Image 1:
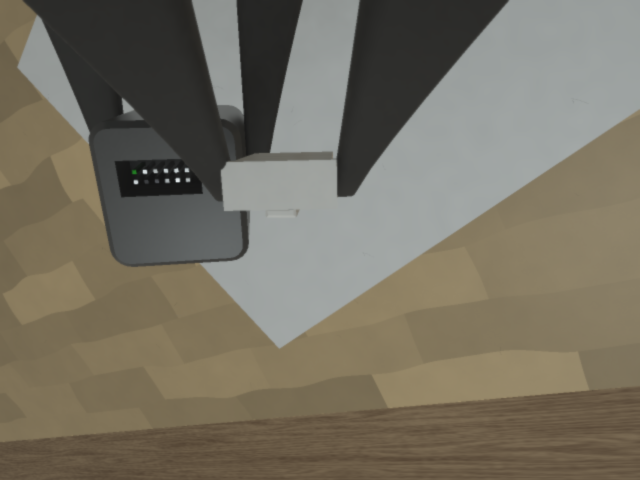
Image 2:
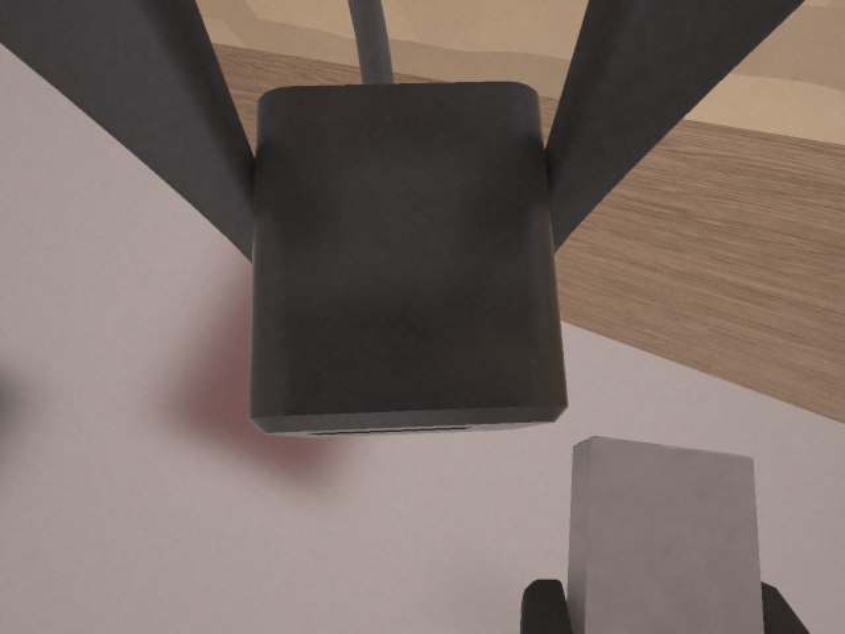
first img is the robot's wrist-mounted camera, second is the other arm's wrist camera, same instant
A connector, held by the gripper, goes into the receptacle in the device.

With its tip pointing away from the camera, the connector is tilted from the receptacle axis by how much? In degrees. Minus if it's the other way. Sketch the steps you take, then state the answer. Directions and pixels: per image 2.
If it were straight, the connector would be seen about 91° from end-on
It's seen about 81° from end-on
Its back end leans 91 - 81 = 10° nearer to the camera, so its tip points further from the camera
So: 10
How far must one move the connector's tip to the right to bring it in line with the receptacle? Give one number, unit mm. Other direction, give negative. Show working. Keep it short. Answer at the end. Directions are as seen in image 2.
Tip at [657, 449], receptacle at [391, 431]
Gap along the axis ≈ 2.8 mm
Pushed straight in, it lands at [654, 420]
Its miss has a component of 263.4 px to the right
Scale that way ≈ 10.15 px/mm
Offset = 263.4 / 10.15 = 26.0 mm
So: -26.0
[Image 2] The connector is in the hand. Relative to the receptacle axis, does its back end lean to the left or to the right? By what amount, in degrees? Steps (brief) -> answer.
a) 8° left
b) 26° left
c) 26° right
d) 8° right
Tip at [657, 449]
10 mm back along its center line: [658, 558]
If it were straight, that would be at [671, 558]
The difference has a component of 16.2 px to the left
At about 11.24 px/mm, that's 16.2 / 11.24 = 1.4 mm
Its back end leans asin(1.4 / 10) = 8° that way, so its tip points to the right
So: a
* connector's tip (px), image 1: [294, 169]
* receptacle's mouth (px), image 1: [159, 177]
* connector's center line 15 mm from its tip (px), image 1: [286, 178]
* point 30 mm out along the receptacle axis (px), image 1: [114, 231]
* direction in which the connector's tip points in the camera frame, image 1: [0.04, -0.25, 0.97]
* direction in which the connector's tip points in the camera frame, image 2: [0.13, -0.93, 0.34]
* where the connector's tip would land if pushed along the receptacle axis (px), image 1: [293, 166]
